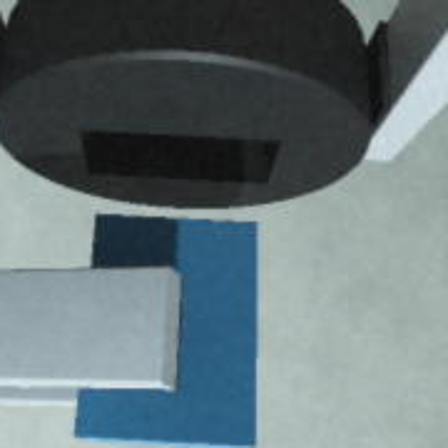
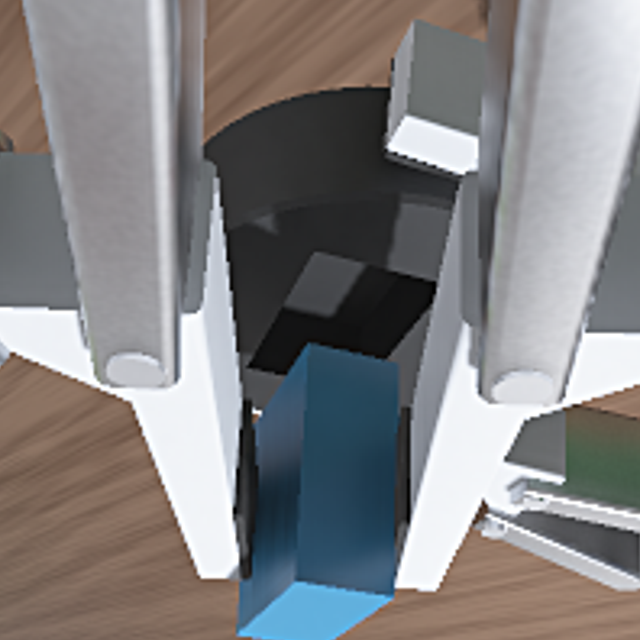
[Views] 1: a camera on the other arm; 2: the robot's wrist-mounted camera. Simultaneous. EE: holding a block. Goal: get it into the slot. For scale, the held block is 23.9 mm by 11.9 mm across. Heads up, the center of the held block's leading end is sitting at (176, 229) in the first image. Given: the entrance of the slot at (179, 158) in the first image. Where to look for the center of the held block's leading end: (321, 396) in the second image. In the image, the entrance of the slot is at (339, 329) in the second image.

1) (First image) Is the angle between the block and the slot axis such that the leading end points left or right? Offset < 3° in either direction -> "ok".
ok
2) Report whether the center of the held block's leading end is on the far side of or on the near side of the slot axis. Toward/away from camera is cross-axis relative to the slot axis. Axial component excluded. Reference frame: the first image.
Far side
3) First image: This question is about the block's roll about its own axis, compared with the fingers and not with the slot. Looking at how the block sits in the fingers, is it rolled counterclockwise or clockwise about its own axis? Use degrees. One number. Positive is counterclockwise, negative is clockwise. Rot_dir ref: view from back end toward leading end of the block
-19
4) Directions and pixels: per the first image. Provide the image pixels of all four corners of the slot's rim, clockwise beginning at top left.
(78, 129), (281, 141), (267, 184), (88, 174)
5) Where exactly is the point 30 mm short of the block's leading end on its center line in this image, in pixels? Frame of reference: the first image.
(164, 440)
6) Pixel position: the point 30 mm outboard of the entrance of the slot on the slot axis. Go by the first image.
(168, 356)
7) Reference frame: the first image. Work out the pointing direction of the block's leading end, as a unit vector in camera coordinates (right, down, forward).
[0.05, -0.90, 0.43]
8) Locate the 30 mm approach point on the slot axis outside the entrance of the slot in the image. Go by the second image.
(331, 533)
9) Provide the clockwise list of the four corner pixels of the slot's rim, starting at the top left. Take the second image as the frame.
(314, 251), (448, 284), (359, 392), (246, 368)
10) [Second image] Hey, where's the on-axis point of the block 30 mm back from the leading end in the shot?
(309, 613)
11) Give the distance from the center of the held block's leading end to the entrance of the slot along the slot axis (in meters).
0.011 m
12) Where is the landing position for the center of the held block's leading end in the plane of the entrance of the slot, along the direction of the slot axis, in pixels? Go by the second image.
(324, 326)
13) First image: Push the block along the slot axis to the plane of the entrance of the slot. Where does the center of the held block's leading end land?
(179, 163)
